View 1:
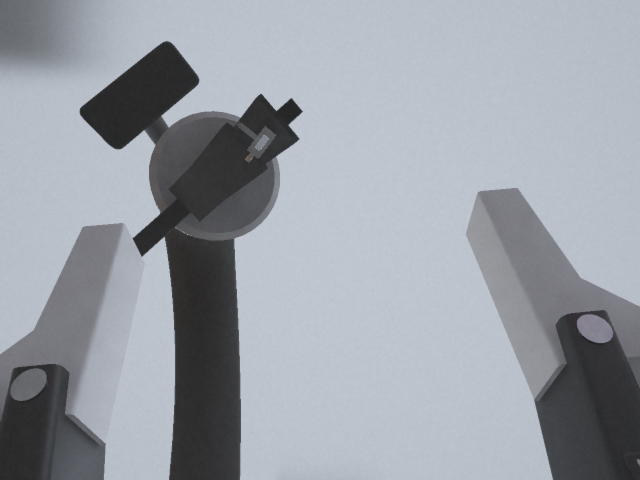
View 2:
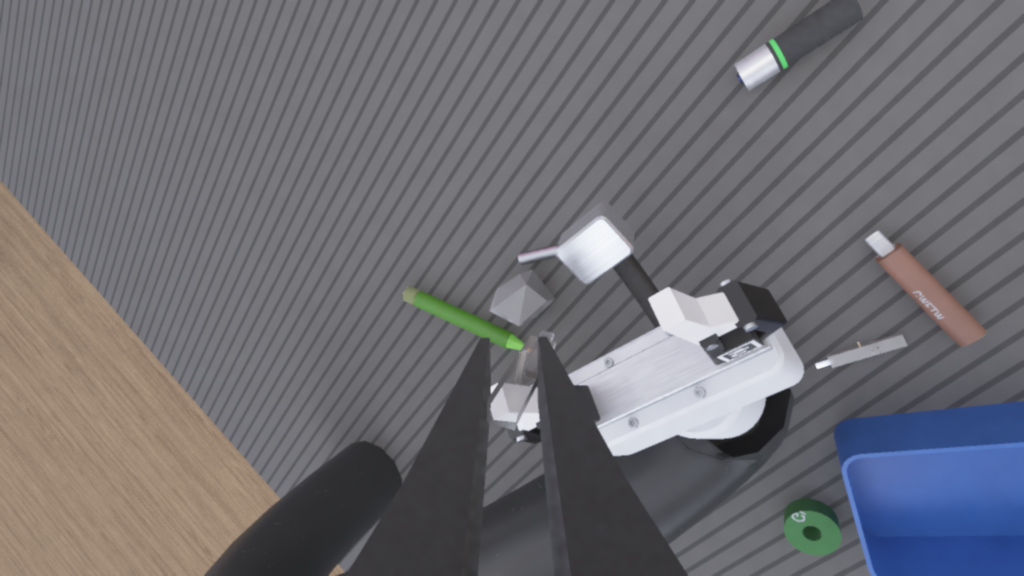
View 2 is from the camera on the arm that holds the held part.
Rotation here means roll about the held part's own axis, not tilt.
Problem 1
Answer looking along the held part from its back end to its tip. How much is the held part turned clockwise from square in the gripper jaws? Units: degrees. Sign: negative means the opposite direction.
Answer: 10
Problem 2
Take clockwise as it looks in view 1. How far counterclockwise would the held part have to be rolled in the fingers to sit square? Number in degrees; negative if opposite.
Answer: -10
